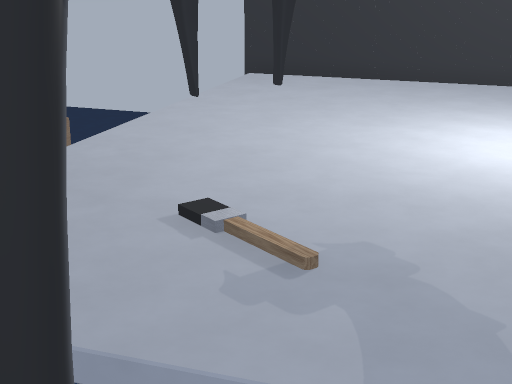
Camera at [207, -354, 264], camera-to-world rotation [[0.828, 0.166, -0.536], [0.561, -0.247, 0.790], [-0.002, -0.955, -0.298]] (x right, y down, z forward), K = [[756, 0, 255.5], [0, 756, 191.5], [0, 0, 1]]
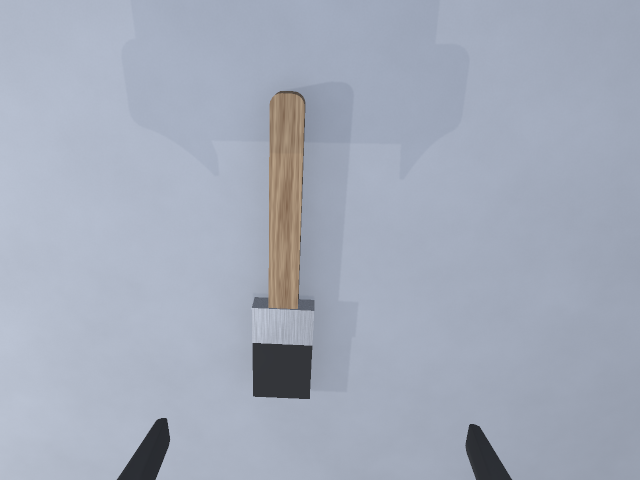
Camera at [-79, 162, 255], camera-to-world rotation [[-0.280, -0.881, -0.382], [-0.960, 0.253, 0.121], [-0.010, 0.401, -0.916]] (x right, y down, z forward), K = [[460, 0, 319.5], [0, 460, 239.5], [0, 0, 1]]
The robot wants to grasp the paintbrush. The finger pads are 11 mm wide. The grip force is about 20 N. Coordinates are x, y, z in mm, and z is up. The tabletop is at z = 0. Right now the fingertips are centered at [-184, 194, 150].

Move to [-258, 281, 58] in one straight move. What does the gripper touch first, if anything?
Nothing

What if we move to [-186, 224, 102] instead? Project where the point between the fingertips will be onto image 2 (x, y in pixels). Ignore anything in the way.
[251, 359]

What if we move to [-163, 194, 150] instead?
[297, 380]
